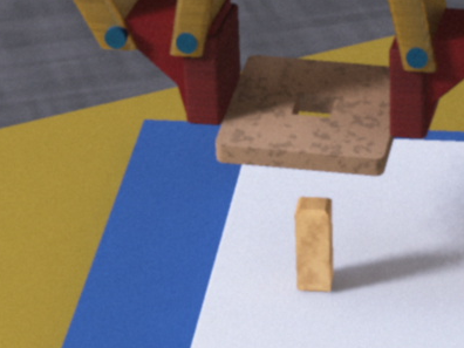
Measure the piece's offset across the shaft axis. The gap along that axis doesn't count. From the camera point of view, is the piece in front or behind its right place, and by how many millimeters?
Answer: Behind, 4.7 mm
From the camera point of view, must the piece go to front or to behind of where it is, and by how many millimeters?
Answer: To front, 4.7 mm
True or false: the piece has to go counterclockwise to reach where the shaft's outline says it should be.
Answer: True.
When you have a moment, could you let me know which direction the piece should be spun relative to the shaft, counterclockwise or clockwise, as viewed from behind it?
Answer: Counterclockwise
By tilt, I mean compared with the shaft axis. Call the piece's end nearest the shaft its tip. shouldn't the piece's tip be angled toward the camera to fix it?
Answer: yes
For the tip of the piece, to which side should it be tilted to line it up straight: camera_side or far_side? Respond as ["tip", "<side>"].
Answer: ["tip", "camera_side"]
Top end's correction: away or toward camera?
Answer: away
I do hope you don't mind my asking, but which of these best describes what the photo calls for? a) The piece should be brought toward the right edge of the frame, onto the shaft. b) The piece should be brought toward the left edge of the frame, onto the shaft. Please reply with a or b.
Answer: b
